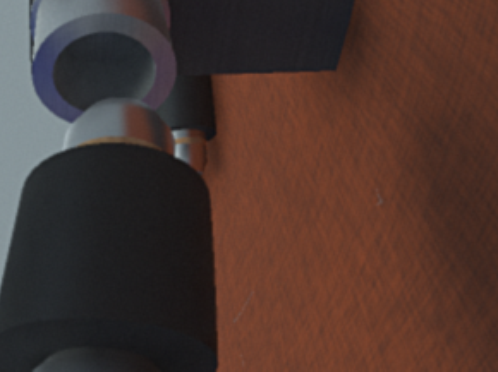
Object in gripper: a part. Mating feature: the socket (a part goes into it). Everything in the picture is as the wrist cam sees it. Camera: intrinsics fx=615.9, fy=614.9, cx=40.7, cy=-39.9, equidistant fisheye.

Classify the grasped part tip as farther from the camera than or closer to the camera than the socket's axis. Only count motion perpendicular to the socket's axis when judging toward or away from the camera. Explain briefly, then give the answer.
Leading end at (121, 126), socket at (104, 74)
Gap along the axis ≈ 20.7 mm
Pushed straight in, it lands at (116, 78)
Its miss has a component of 4.8 px farther from the camera
Scale that way ≈ 2.78 px/mm
Offset = 4.8 / 2.78 = 1.7 mm
Answer: Farther

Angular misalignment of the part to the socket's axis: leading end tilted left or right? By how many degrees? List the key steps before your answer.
Leading end at (121, 126)
50 mm back along its center line: (108, 294)
If it were straight, that would be at (134, 287)
The difference has a component of 26.1 px left
At about 5.01 px/mm, that's 26.1 / 5.01 = 5.2 mm
Its tail end leans asin(5.2 / 50) = 6° that way, so its leading end points right
Answer: 6 deg right

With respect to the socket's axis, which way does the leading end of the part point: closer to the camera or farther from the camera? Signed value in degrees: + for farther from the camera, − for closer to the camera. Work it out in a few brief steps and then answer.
If it were straight, the part would be seen about 42° from end-on
It's seen about 45° from end-on
Its tail end leans 45 - 42 = 3° farther from the camera, so its leading end points closer to the camera
Answer: -3
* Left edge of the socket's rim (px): (52, 79)
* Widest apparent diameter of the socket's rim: 103 px
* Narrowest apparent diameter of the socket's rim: 82 px
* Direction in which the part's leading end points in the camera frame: [0.14, -0.49, 0.86]
